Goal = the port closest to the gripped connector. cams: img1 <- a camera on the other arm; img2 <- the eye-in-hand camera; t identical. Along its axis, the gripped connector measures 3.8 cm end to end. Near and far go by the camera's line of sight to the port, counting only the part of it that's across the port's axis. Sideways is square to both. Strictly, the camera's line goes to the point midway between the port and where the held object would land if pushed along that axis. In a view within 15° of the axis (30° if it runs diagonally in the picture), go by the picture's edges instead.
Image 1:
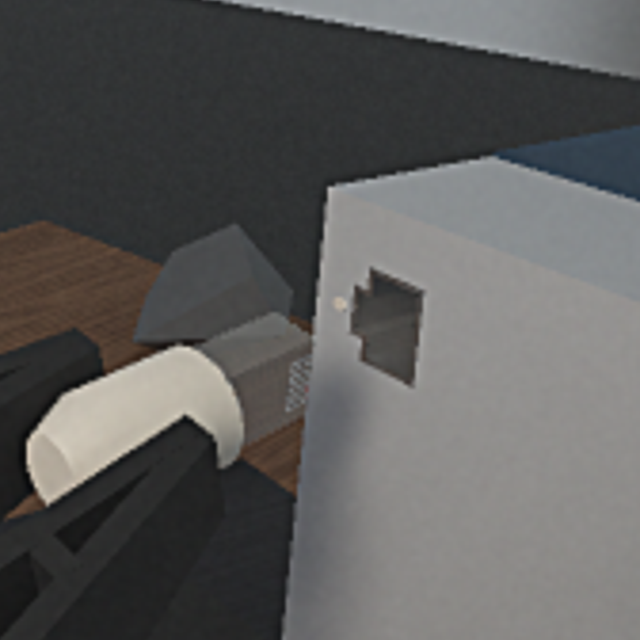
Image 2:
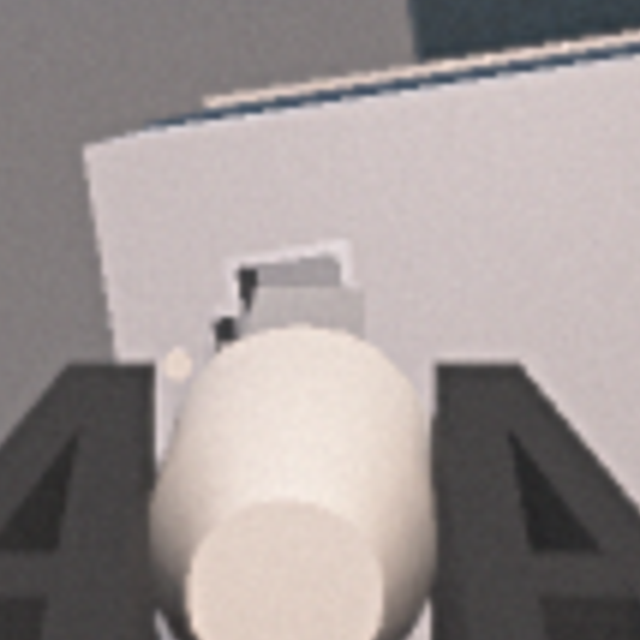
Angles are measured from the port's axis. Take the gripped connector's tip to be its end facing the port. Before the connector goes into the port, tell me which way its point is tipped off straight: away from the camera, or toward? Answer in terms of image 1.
Toward
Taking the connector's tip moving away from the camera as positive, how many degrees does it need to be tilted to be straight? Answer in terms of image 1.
4°
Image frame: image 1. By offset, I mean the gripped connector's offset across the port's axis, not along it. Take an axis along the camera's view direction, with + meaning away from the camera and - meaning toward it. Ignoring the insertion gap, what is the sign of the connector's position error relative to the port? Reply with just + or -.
-
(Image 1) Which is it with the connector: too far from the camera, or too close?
Too close to the camera, 1.8 mm.
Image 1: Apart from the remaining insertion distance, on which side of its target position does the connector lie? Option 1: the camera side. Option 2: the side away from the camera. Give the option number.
1
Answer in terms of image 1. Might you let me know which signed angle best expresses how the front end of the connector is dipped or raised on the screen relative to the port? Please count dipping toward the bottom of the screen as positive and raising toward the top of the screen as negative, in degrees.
-7°
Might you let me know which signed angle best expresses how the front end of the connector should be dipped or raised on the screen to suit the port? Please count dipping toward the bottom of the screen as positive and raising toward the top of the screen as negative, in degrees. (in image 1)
+7°
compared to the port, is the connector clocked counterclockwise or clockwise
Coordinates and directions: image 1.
clockwise
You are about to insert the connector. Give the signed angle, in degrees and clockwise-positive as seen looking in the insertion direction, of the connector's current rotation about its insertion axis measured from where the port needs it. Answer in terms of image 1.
+10°
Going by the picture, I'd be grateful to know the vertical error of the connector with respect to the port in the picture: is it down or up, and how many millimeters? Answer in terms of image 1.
Down, 1.0 mm
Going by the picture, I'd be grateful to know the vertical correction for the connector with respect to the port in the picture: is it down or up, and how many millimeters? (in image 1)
Up, 1.0 mm
